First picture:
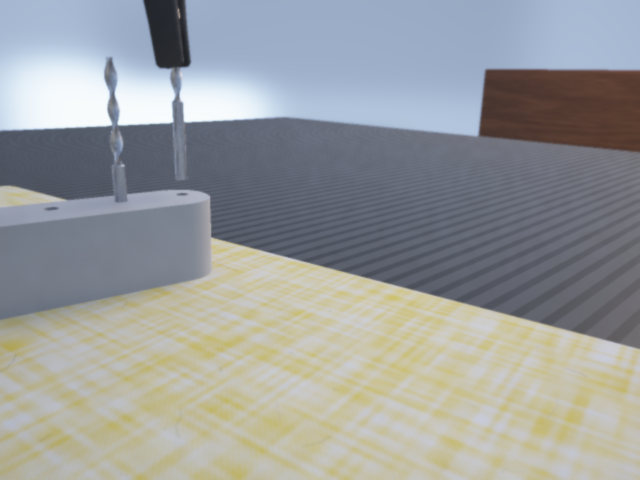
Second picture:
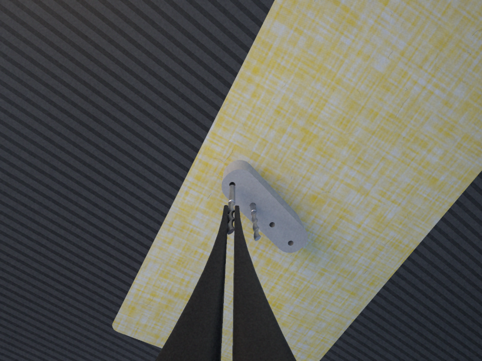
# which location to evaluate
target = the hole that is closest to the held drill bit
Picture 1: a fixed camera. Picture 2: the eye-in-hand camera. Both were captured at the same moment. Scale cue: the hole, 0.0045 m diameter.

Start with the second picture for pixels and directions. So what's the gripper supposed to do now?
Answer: It's lined up and straight, so guide it straight in.
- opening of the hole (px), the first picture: [182, 194]
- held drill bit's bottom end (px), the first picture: [181, 180]
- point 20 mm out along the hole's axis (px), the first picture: [179, 139]
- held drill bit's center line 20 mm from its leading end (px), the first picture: [178, 124]
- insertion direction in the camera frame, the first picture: [-0.02, 0.96, 0.29]
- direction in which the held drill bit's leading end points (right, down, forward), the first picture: [-0.02, 0.96, 0.29]
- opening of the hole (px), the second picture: [232, 184]
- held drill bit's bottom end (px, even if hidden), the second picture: [232, 187]
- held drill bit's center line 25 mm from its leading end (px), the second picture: [231, 200]
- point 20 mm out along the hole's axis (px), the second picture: [231, 194]
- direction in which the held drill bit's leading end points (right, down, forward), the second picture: [-0.02, -0.31, 0.95]
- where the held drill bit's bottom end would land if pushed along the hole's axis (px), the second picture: [232, 184]
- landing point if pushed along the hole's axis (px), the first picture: [182, 194]
